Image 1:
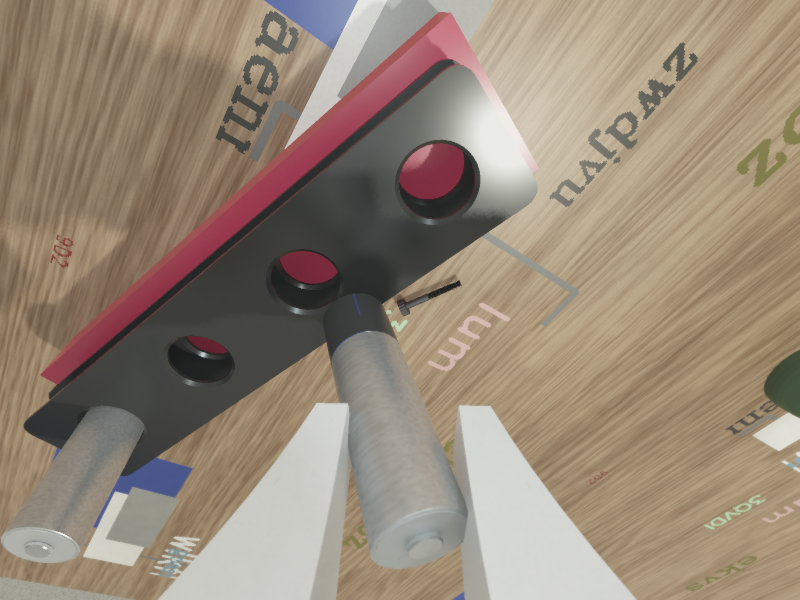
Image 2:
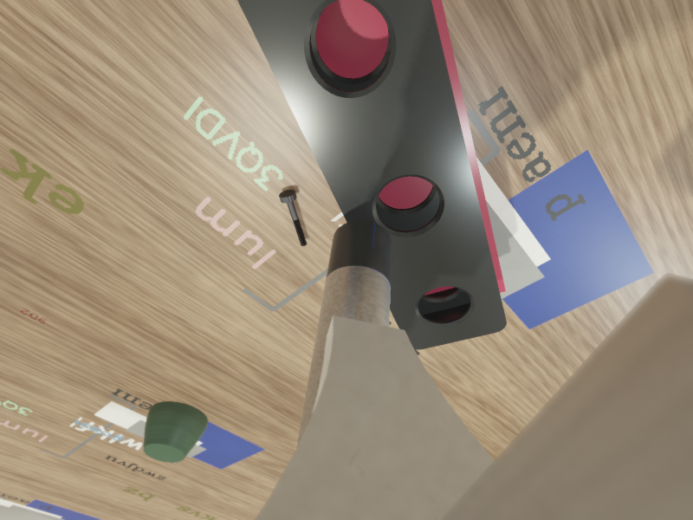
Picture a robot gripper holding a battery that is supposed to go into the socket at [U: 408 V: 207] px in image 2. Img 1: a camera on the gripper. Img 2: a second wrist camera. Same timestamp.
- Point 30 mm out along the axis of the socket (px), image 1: (290, 353)
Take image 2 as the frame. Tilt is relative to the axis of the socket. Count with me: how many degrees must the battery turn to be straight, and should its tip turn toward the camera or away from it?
10 degrees, away from the camera.
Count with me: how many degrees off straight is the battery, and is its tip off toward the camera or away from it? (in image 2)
10 degrees, toward the camera.
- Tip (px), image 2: (362, 241)
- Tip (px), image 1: (354, 319)
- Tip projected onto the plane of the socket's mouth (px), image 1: (354, 312)
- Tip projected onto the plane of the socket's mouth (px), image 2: (362, 235)
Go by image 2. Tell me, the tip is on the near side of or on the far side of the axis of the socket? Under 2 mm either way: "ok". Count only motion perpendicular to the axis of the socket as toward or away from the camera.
Far side
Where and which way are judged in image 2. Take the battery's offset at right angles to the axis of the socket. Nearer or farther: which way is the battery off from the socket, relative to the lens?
Farther
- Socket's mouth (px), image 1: (305, 283)
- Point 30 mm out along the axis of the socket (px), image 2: (418, 271)
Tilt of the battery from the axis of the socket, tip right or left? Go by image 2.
Right
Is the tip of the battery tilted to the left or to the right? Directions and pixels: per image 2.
The tip is tilted to the right.
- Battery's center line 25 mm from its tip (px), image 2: (355, 308)
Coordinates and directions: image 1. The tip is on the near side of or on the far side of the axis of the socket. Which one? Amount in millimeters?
Far side, 7.8 mm
